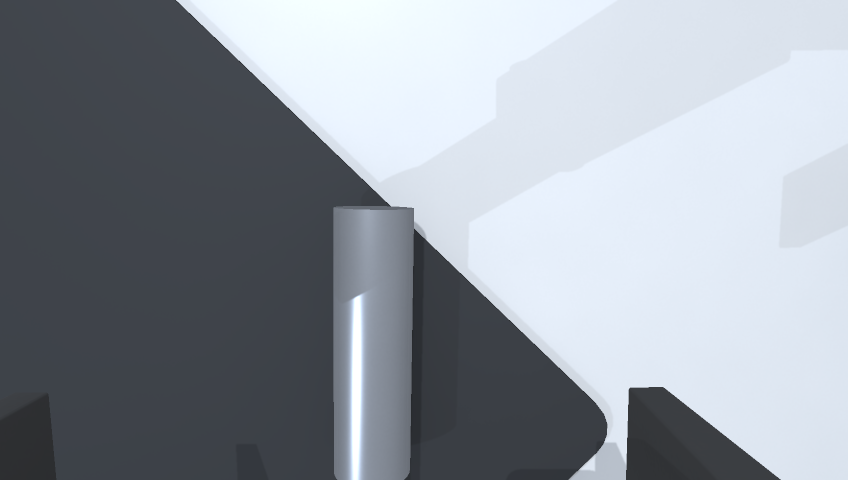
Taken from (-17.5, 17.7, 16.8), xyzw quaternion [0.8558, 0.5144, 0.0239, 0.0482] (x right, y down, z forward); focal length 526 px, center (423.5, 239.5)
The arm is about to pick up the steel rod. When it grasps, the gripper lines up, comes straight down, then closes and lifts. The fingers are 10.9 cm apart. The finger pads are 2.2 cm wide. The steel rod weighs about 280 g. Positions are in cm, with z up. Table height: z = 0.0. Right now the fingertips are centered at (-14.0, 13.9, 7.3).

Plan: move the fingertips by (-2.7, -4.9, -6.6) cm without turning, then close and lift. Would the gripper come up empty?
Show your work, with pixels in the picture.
Open fingertips: (26, 340) and (370, 337)
Their height above the table: 0.6 cm
Way in: a finger hits the steel rod at (369, 316).
Answer: Yes.

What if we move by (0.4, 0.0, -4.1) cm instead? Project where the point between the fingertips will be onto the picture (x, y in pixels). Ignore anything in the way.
(371, 381)

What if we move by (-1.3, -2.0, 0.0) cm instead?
(212, 433)

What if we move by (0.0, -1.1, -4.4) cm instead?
(332, 382)

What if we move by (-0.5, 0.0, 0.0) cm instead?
(325, 420)
